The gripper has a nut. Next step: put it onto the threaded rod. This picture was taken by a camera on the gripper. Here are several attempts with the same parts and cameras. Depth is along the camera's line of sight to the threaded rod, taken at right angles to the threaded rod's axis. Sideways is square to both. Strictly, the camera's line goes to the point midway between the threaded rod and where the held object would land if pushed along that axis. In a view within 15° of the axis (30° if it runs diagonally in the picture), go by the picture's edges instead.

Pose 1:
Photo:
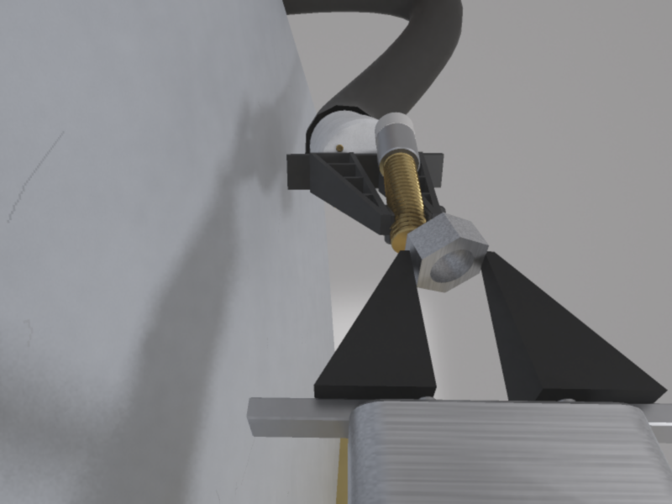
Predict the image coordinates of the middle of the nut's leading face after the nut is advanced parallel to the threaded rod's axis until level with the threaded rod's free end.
(434, 231)
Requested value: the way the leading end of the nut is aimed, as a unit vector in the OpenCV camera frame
[-0.27, -0.69, 0.68]

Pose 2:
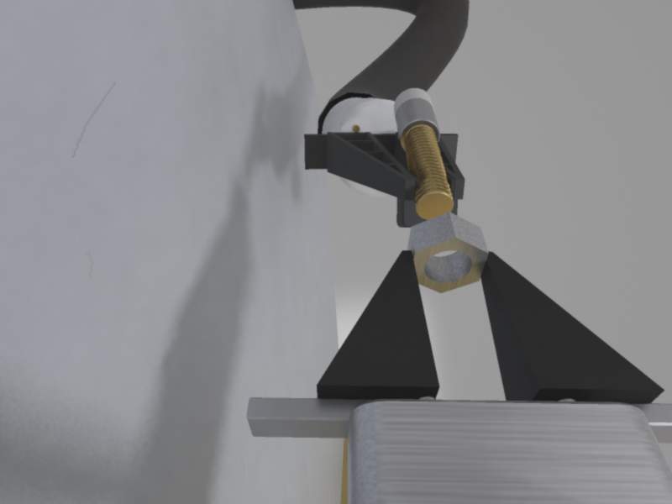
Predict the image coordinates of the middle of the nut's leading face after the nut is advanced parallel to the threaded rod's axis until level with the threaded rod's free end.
(434, 207)
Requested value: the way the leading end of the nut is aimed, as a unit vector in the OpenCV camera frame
[0.02, -0.71, 0.70]

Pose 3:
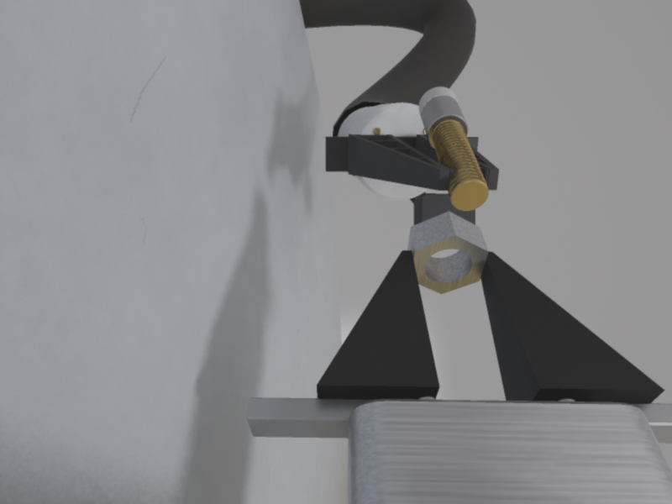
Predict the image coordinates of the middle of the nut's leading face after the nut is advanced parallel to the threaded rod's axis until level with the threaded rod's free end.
(433, 206)
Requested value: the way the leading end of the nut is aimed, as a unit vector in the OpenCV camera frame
[0.02, -0.67, 0.74]

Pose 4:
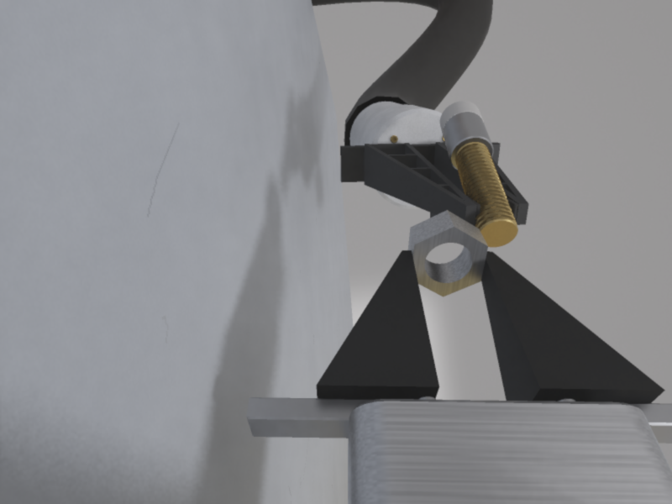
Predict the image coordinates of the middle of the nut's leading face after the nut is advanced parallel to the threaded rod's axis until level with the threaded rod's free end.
(439, 234)
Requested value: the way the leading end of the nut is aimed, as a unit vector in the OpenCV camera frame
[0.03, -0.50, 0.86]

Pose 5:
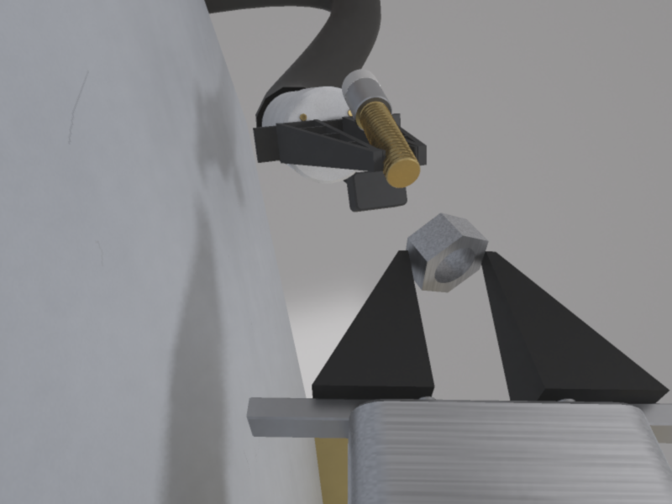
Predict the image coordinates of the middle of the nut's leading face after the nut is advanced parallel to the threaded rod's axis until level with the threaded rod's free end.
(404, 181)
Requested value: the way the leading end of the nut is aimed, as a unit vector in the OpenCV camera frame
[-0.40, -0.64, 0.66]

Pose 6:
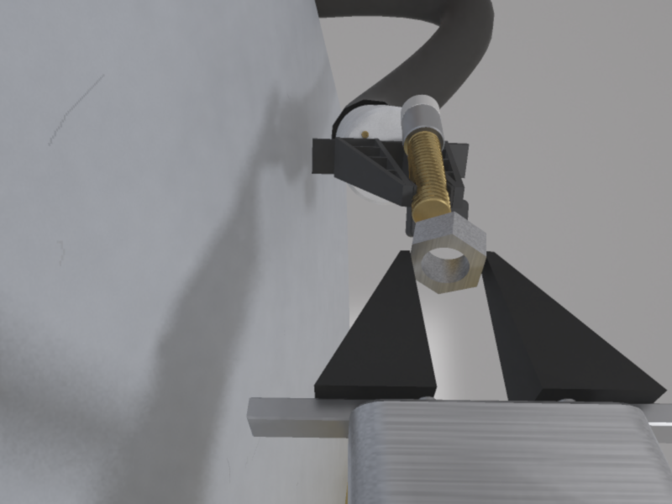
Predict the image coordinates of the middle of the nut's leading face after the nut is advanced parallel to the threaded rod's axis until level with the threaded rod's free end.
(443, 218)
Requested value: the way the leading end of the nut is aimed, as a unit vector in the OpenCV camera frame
[0.24, -0.64, 0.73]

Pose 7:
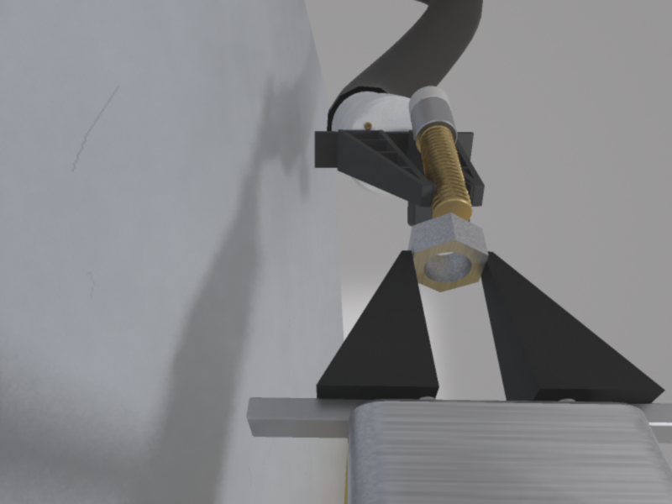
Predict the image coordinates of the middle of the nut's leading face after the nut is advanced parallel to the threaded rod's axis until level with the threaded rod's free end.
(439, 219)
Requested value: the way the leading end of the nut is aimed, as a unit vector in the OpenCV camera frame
[0.05, -0.74, 0.67]

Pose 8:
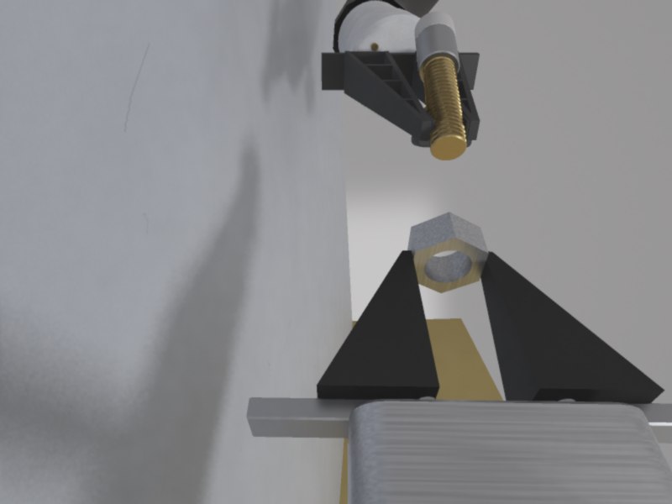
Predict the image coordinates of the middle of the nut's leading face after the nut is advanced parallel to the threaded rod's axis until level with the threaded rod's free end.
(433, 150)
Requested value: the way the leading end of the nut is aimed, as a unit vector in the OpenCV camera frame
[0.02, -0.71, 0.70]
